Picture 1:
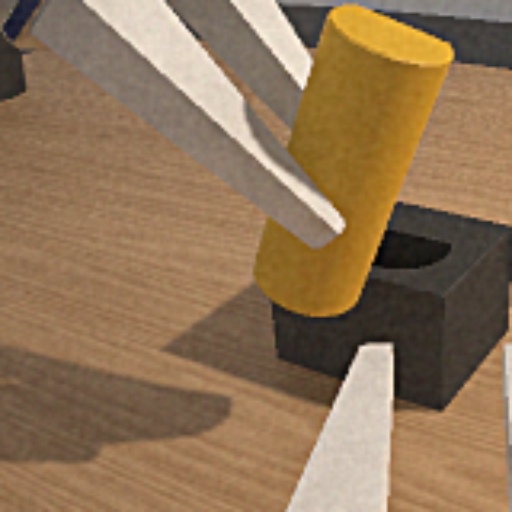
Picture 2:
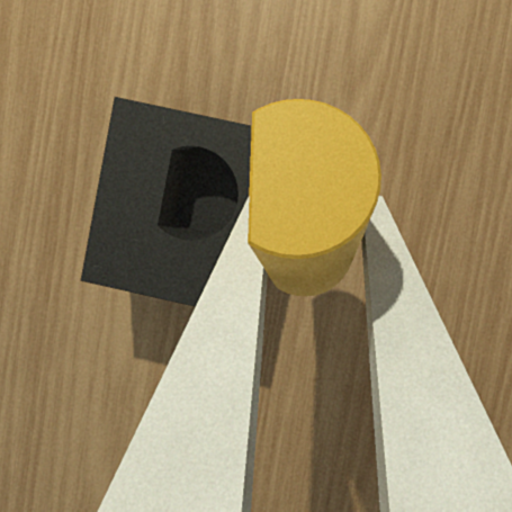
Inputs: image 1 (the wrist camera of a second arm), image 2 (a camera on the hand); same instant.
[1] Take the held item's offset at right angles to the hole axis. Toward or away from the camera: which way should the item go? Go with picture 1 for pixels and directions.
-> Away from the camera

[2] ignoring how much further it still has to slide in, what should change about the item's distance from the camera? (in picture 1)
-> make it farther

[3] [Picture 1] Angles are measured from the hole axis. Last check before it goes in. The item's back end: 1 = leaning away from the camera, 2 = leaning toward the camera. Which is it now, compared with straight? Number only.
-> 2

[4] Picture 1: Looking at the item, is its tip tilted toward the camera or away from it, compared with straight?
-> away

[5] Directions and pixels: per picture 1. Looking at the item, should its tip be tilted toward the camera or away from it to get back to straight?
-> toward

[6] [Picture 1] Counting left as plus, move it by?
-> -31 mm

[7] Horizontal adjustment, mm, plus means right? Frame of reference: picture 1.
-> 31 mm

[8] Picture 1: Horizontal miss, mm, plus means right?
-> -31 mm

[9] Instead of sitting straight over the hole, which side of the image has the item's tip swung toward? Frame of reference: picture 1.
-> Left

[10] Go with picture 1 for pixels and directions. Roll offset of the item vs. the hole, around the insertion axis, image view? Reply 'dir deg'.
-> ccw 12

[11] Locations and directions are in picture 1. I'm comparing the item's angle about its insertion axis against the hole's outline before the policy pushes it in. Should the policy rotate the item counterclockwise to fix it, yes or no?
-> No.

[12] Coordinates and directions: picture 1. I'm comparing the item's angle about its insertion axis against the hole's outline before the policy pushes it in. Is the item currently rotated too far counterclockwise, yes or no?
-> Yes.
